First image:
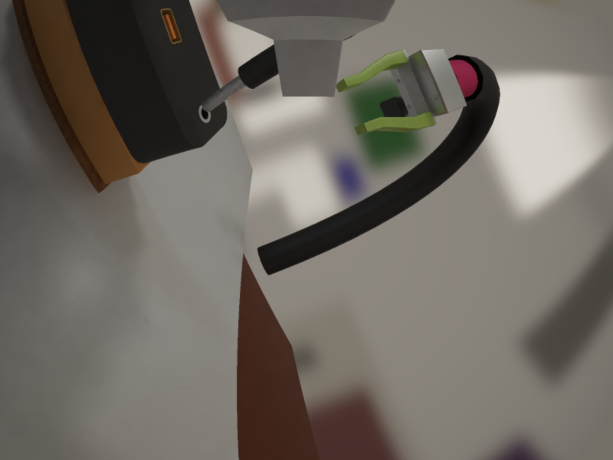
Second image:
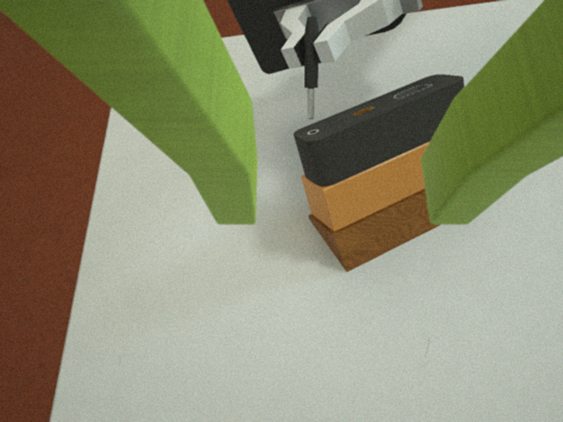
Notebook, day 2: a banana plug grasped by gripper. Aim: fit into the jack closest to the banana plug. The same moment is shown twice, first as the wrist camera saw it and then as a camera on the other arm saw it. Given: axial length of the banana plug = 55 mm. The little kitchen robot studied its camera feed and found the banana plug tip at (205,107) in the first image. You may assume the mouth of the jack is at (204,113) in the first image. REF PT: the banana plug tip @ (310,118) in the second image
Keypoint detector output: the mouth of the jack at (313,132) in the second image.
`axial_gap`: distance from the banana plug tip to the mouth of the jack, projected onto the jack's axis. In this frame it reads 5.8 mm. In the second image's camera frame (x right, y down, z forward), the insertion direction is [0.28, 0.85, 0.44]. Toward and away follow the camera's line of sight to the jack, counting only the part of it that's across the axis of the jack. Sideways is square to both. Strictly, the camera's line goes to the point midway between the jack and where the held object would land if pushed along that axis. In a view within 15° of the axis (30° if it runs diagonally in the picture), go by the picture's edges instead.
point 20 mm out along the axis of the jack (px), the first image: (254,99)
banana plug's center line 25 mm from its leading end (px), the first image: (266,65)
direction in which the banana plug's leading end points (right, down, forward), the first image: [-0.86, 0.25, 0.45]
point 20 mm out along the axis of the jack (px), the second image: (304,98)
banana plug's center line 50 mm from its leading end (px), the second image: (311,27)
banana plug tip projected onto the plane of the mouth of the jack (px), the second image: (313,128)
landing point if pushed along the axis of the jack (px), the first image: (191,112)
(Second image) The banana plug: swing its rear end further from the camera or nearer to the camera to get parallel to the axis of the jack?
nearer
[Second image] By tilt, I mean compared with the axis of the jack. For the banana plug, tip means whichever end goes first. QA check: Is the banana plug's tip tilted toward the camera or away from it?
The tip is tilted 7° toward the camera.
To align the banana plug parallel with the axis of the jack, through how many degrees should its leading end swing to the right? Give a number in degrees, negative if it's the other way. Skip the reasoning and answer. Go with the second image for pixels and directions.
+15
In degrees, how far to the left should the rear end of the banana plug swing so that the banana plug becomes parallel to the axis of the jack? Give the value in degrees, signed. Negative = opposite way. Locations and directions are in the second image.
+15
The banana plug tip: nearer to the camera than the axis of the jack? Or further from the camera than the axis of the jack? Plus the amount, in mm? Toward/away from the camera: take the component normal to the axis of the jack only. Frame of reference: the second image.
further, 7.5 mm
